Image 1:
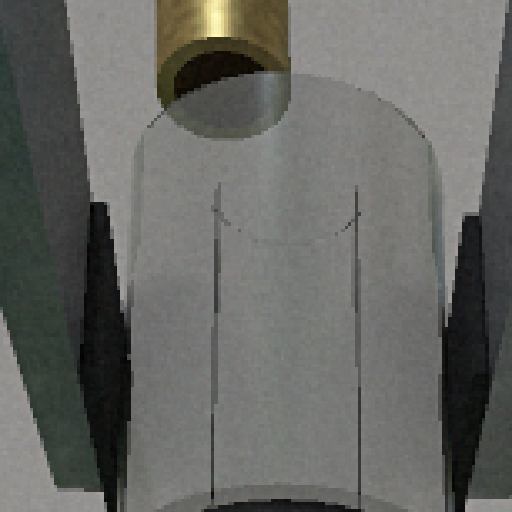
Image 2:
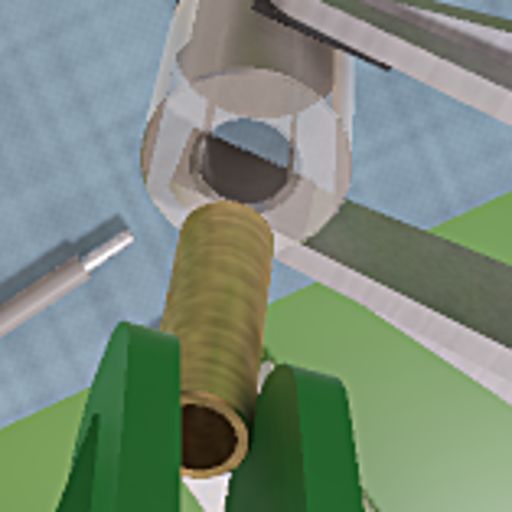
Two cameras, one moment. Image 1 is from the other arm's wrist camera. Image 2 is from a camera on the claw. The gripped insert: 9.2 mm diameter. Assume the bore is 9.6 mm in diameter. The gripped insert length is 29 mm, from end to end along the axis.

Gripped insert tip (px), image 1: [224, 90]
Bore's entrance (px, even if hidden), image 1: [287, 188]
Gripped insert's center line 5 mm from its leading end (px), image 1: [223, 32]
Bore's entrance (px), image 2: [245, 165]
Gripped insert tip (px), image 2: [226, 241]
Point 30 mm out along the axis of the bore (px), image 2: [222, 343]
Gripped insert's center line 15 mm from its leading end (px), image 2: [211, 335]
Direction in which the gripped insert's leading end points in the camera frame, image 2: [0.14, -0.52, 0.84]
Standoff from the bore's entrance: 7.5 mm
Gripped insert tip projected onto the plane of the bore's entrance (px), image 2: [232, 201]
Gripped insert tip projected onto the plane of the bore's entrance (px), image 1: [222, 182]
